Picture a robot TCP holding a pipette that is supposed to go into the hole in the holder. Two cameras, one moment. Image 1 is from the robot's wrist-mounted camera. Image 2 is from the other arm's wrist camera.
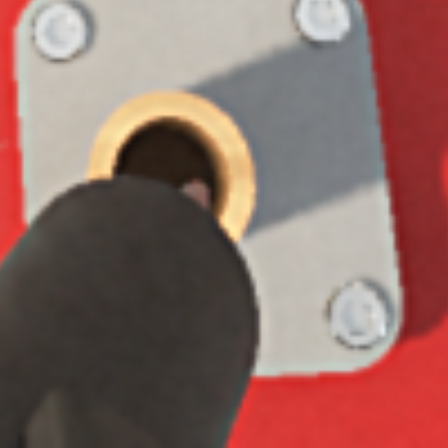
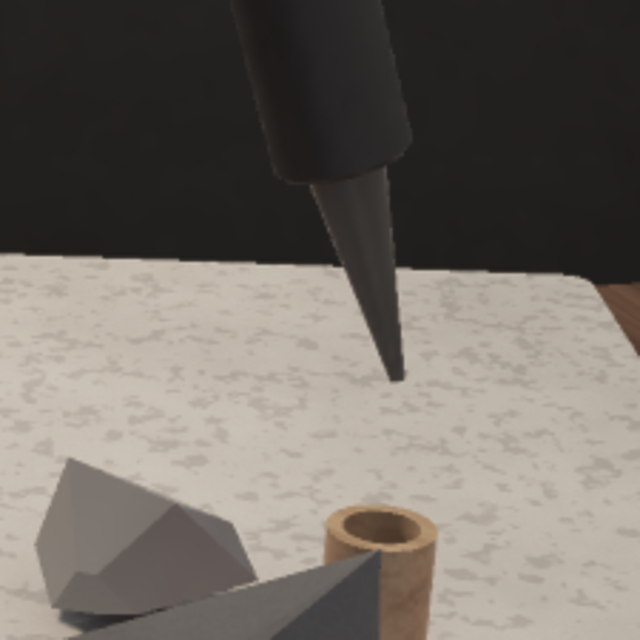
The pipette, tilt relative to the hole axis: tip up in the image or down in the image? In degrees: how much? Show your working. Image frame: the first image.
Tip at [196, 195]
50 mm back along its center line: [96, 375]
If it were straight, that would be at [221, 194]
The difference has a component of 183.1 px down in the image
At about 15.53 px/mm, that's 183.1 / 15.53 = 11.8 mm
Its back end leans asin(11.8 / 50) = 14° that way, so its tip points up in the image
So: Up, 14°
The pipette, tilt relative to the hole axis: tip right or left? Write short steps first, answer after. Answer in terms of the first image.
Tip at [196, 195]
50 mm back along its center line: [96, 375]
If it were straight, that would be at [221, 194]
The difference has a component of 129.9 px left
At about 13.84 px/mm, that's 129.9 / 13.84 = 9.4 mm
Its back end leans asin(9.4 / 50) = 11° that way, so its tip points right
So: Right
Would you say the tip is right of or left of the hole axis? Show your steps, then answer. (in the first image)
Tip at [196, 195], hole at [170, 180]
Gap along the axis ≈ 25.2 mm
Pushed straight in, it lands at [187, 195]
Its miss has a component of 16.4 px right
Scale that way ≈ 9.77 px/mm
Offset = 16.4 / 9.77 = 1.7 mm
So: Right
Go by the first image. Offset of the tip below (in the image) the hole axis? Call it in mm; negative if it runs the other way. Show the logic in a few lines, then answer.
Tip at [196, 195], hole at [170, 180]
Gap along the axis ≈ 25.2 mm
Pushed straight in, it lands at [187, 195]
Its miss has a component of 14.9 px down in the image
Scale that way ≈ 10.78 px/mm
Offset = 14.9 / 10.78 = 1.4 mm
So: 1.4
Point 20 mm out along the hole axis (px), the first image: [176, 179]
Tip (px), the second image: [397, 379]
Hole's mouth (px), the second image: [381, 527]
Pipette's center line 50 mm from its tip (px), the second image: [319, 58]
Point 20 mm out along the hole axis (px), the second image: [392, 406]
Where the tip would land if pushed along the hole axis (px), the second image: [383, 533]
